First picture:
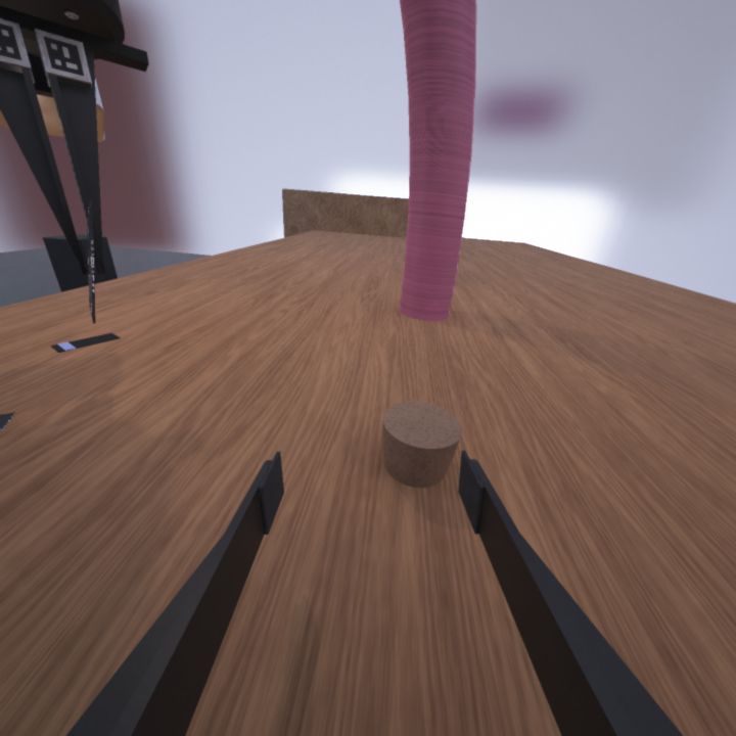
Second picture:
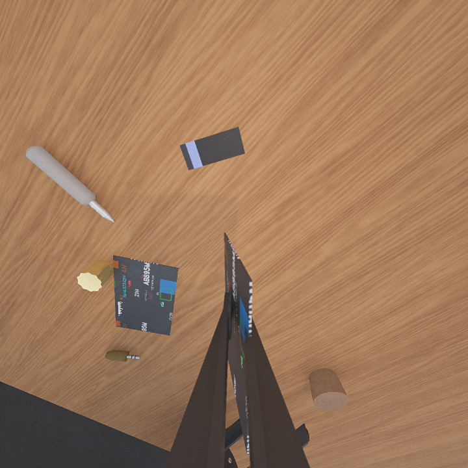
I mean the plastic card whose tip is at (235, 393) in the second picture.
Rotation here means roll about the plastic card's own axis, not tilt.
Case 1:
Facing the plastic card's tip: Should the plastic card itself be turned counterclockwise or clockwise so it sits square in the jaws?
counterclockwise
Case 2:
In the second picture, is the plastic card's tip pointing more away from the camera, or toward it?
away
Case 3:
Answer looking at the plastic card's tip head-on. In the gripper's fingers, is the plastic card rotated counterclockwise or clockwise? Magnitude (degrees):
12° clockwise
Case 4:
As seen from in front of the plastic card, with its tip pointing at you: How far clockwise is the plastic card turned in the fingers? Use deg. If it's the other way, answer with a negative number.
12
